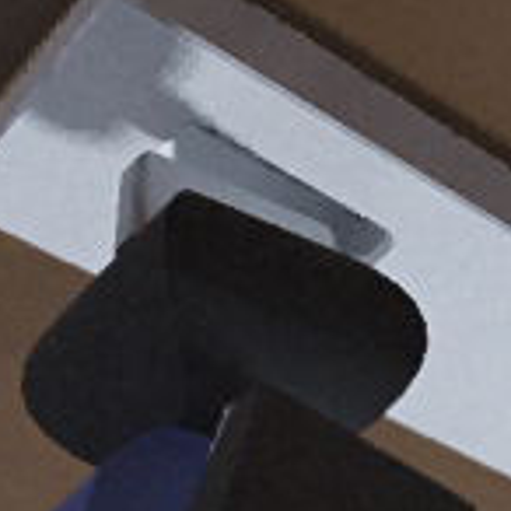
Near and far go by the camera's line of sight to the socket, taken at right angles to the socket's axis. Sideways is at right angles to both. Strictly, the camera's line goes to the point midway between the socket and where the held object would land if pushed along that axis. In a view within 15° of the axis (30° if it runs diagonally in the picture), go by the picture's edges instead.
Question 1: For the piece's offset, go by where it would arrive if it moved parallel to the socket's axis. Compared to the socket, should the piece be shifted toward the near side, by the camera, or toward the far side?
Toward the far side, 1.4 mm.

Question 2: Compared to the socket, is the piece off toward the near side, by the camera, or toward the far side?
Toward the near side, 1.4 mm.

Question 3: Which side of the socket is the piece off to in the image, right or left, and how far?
Left, 3.8 mm

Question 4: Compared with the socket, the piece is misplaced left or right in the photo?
Left

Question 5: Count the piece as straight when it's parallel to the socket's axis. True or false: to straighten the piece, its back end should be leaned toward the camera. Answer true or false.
true

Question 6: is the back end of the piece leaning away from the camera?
yes

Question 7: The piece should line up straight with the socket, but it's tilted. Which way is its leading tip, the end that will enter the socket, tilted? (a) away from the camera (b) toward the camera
b

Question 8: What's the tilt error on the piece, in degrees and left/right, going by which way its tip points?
9° left

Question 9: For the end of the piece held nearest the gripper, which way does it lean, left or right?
right

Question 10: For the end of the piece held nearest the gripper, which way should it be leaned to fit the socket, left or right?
left
